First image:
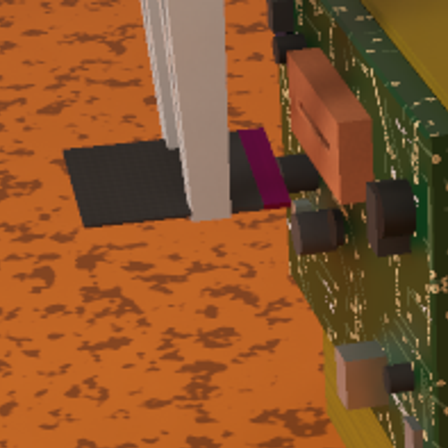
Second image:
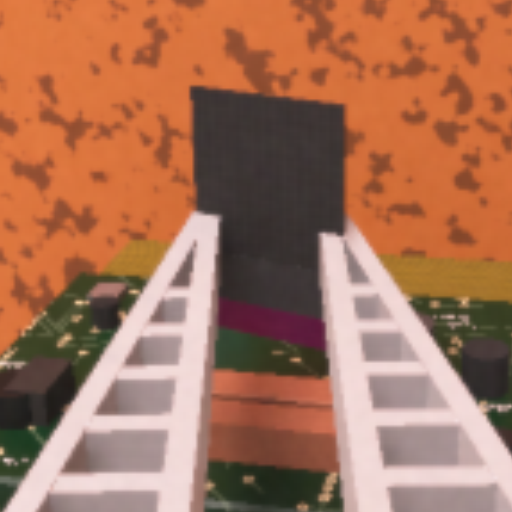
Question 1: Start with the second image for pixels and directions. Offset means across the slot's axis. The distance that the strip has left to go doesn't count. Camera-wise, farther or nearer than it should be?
Farther
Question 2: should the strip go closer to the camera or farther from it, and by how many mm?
closer to the camera, 5 mm
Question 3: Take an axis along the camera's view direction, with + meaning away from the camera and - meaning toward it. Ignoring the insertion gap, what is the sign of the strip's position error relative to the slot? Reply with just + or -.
+
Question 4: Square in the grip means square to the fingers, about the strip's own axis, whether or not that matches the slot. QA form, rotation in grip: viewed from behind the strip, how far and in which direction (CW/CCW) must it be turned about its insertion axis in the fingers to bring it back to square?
27° CCW
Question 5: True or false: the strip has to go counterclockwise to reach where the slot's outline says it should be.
True.
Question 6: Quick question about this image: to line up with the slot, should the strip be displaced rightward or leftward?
It should be displaced rightward.
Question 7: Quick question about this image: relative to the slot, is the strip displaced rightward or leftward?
It's displaced leftward.
